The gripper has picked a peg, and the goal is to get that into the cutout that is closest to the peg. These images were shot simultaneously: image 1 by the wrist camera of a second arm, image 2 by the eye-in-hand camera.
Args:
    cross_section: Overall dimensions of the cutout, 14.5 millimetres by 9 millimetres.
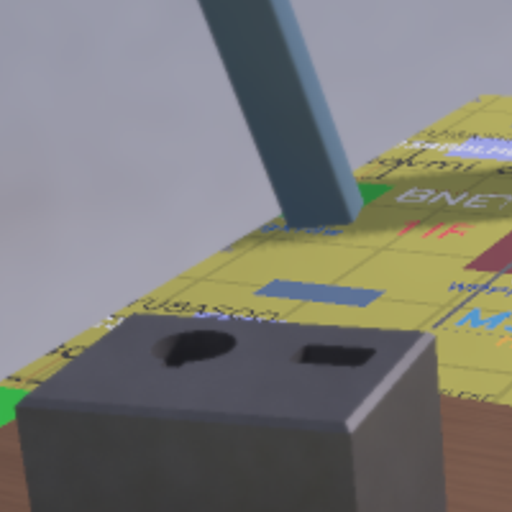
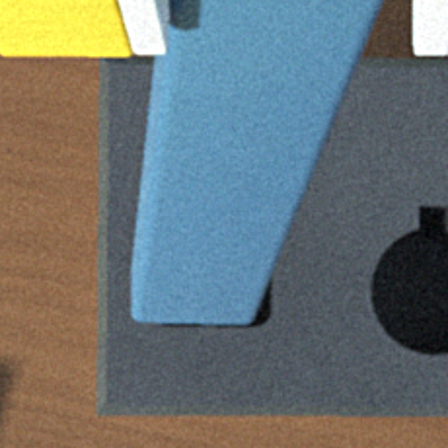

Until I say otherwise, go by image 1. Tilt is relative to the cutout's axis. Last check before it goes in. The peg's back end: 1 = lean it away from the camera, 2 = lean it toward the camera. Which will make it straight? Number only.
1
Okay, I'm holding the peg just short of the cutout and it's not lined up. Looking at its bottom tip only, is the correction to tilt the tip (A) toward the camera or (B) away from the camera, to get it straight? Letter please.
A
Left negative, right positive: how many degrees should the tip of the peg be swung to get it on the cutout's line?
-14°
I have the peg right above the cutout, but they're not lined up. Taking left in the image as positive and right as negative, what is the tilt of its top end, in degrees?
14°
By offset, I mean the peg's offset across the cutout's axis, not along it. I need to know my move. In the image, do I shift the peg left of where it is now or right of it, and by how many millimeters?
Left of it, 0.8 mm
